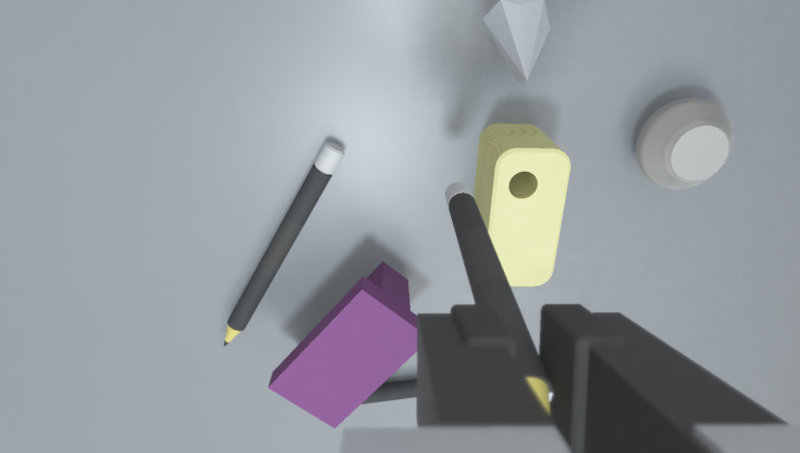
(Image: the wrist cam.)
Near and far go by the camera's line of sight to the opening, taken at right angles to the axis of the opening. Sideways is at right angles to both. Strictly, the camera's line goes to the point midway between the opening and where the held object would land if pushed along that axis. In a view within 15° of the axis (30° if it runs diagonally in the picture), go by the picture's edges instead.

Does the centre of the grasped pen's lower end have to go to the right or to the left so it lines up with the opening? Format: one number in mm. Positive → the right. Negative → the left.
22.9
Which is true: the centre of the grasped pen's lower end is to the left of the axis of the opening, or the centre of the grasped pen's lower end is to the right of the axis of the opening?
left
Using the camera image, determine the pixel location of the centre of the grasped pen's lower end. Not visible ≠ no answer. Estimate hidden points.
[457, 193]
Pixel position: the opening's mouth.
[523, 185]
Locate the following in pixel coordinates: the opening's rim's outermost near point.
[517, 173]
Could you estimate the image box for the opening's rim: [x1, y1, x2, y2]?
[508, 171, 537, 198]
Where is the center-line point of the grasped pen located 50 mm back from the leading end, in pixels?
[479, 254]
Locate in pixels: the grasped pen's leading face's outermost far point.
[462, 201]
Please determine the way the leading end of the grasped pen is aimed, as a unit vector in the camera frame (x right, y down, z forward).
[-0.01, -0.42, 0.91]
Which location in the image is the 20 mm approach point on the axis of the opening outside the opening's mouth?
[536, 204]
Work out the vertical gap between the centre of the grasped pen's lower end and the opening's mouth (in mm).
7.1 mm
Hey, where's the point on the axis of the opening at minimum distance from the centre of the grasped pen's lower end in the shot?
[527, 191]
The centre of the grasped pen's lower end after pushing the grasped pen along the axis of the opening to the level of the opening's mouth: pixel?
[455, 186]
